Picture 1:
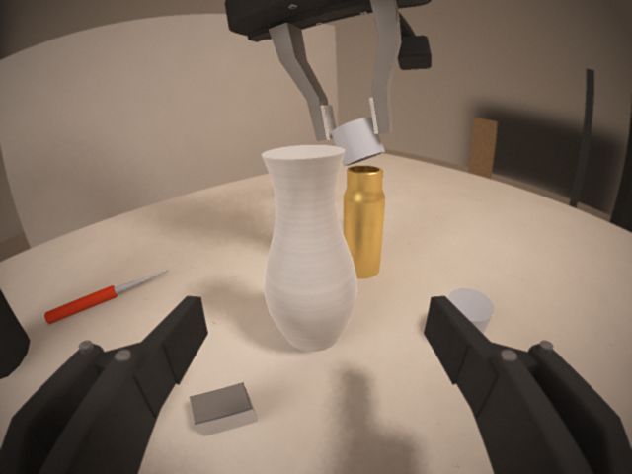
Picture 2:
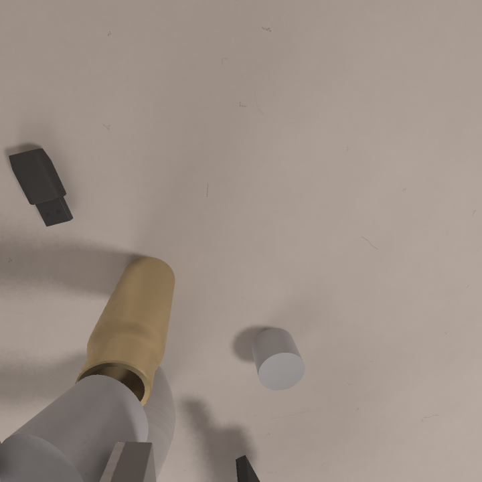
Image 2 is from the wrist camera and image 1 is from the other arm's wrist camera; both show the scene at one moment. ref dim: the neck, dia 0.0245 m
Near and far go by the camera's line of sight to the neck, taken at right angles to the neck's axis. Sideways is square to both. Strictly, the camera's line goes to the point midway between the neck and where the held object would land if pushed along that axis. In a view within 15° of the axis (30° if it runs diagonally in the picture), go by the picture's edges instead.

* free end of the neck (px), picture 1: (364, 168)
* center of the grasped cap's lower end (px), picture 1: (364, 159)
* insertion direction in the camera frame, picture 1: [0.04, 0.89, 0.46]
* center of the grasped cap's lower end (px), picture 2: (108, 415)
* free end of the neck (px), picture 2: (113, 390)
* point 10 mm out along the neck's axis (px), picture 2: (105, 417)
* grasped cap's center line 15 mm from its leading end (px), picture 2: (70, 456)
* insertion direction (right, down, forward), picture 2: [-0.13, -0.35, 0.93]
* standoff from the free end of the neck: 7 mm
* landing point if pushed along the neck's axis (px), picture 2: (114, 396)
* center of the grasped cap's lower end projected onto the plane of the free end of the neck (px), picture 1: (364, 169)

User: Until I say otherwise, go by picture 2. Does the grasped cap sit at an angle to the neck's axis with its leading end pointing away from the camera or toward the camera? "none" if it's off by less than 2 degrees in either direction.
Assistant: none

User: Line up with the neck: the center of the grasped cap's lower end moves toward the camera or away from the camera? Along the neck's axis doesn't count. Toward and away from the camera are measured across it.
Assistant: toward

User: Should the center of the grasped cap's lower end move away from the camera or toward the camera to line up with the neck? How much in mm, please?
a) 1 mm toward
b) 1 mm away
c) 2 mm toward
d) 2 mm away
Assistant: c

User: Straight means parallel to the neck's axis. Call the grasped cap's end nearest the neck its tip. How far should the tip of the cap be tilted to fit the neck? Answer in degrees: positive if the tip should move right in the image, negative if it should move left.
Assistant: -26°
